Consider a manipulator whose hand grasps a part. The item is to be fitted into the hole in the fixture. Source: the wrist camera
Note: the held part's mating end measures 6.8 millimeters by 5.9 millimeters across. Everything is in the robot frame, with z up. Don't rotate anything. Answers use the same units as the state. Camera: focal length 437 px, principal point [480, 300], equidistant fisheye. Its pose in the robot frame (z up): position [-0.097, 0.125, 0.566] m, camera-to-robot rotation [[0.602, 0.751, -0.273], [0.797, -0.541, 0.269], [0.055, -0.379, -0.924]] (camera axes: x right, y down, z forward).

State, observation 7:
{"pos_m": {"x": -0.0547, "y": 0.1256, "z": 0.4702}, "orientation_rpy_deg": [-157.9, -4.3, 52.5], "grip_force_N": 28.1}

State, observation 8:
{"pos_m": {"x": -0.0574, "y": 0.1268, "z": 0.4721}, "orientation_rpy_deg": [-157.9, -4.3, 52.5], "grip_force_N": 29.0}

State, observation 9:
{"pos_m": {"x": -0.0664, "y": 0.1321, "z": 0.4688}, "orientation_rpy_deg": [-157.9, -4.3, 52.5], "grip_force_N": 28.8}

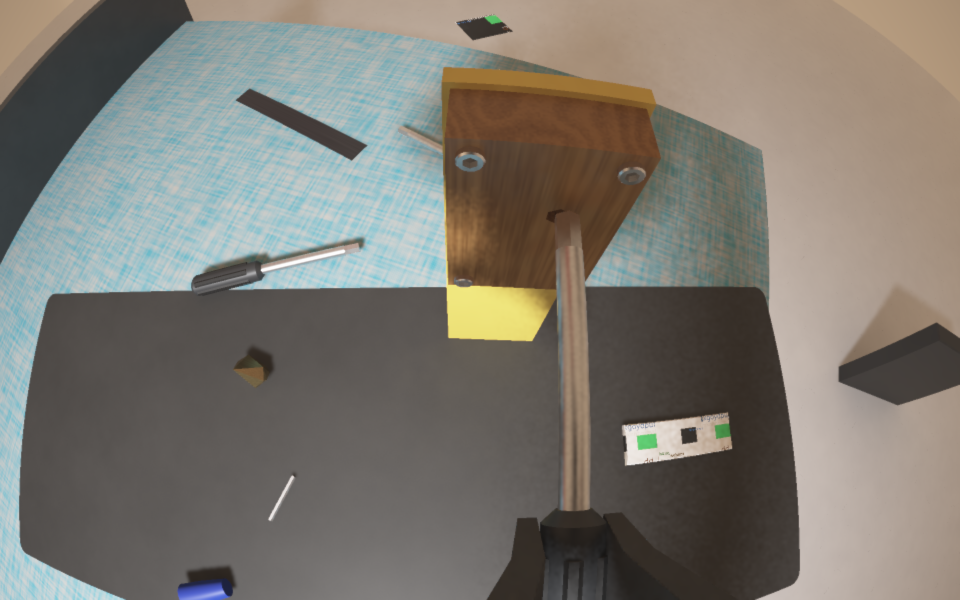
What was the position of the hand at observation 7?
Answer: {"x": -0.0547, "y": 0.1256, "z": 0.4702}
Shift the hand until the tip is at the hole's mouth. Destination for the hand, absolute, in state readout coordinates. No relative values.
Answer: {"x": -0.0693, "y": 0.1331, "z": 0.4642}
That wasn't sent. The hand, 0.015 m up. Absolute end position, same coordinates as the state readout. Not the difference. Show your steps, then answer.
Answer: Now at {"x": -0.0664, "y": 0.1321, "z": 0.4688}
Move by {"x": 0.0000, "y": 0.0000, "z": 0.0150}
x: -0.0664 + 0.0000 = -0.0664
y: 0.1321 + 0.0000 = 0.1321
z: 0.4688 + 0.0150 = 0.4838
Final answer: {"x": -0.0664, "y": 0.1321, "z": 0.4838}
